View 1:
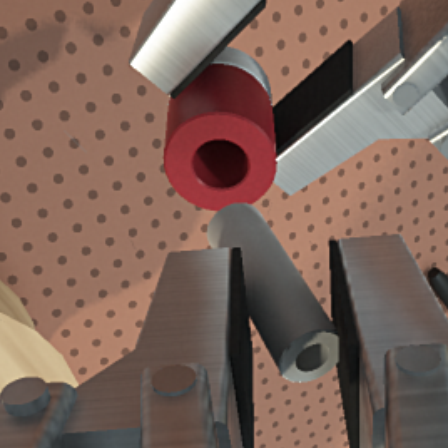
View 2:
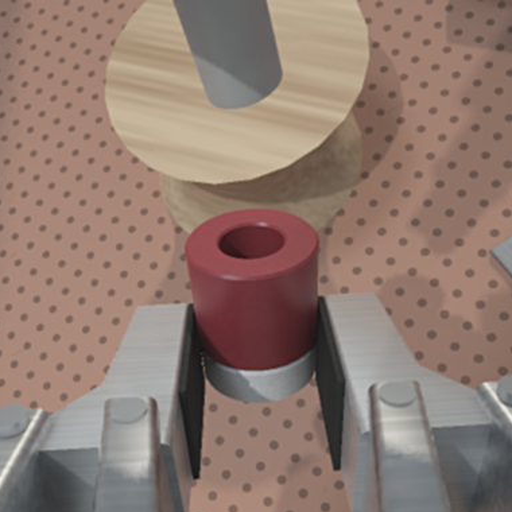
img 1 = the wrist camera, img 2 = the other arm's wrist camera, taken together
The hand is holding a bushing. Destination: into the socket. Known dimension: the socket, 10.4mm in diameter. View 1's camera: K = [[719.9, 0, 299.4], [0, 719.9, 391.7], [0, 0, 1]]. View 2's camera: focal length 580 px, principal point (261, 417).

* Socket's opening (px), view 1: (220, 165)
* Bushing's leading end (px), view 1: (235, 229)
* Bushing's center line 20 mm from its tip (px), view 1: (281, 305)
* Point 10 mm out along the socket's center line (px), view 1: (220, 197)
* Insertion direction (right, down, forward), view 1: [-0.07, -0.77, 0.64]
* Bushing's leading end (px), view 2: (244, 82)
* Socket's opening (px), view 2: (251, 239)
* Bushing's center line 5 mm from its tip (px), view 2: (232, 41)
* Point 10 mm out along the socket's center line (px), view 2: (246, 177)
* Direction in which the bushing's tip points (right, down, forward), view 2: [0.25, 0.45, 0.86]
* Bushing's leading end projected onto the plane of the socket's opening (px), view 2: (255, 254)
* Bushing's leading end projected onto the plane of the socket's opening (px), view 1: (233, 148)

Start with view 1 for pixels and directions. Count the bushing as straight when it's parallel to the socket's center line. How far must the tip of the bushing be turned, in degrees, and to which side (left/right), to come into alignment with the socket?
19 degrees, right

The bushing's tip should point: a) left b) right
b

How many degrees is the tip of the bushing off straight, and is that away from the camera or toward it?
3°, away from the camera

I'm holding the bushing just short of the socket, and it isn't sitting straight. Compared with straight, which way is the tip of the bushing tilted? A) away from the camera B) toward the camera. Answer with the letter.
A

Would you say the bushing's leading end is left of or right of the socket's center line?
Right

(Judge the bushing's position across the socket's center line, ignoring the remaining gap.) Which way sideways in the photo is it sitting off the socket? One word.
right

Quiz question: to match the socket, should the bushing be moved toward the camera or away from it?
Away from it

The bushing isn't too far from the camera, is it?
No, it isn't.
